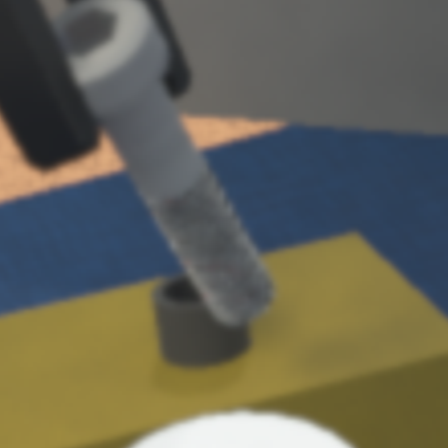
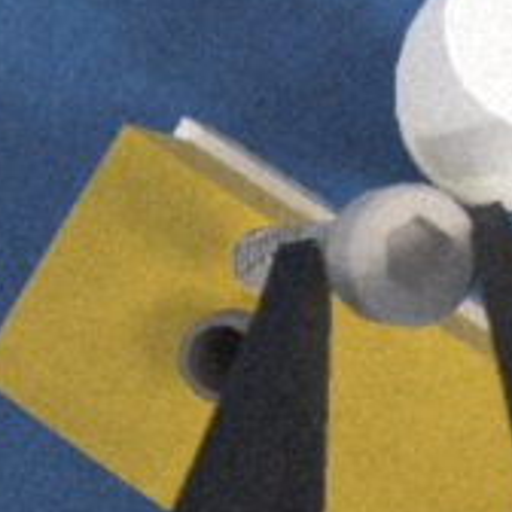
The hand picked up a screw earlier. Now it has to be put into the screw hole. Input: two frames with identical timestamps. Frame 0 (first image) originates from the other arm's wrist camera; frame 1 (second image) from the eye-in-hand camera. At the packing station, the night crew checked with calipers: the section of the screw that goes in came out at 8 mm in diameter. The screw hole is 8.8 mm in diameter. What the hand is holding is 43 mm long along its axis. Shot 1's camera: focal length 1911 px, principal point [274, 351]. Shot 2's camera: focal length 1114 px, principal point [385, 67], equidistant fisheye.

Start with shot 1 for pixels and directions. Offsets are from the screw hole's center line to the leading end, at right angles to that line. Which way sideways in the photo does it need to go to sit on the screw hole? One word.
left
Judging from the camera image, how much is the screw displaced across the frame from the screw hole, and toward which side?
5.3 mm toward the right
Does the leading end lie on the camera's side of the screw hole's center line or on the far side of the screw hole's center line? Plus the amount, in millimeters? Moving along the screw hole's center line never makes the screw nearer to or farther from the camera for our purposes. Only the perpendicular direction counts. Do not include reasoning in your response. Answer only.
Camera's side, 12.8 mm
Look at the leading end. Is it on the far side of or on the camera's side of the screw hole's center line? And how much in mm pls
Camera's side, 12.8 mm
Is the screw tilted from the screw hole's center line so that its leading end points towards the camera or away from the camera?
Away
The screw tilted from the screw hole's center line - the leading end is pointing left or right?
Right
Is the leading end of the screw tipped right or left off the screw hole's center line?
Right
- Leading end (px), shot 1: [244, 299]
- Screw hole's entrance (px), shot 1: [197, 288]
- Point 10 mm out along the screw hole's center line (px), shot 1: [186, 212]
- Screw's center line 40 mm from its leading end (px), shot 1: [100, 54]
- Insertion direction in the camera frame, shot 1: [0.11, 0.89, 0.43]
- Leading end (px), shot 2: [260, 260]
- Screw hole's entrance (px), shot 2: [221, 359]
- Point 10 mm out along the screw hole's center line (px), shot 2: [204, 371]
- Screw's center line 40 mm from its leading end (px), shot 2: [403, 256]
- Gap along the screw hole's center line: 3.4 mm
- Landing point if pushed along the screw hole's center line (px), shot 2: [265, 258]
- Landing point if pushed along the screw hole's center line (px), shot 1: [248, 325]
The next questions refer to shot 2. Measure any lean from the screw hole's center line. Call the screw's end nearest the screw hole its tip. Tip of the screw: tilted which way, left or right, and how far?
28° to the left
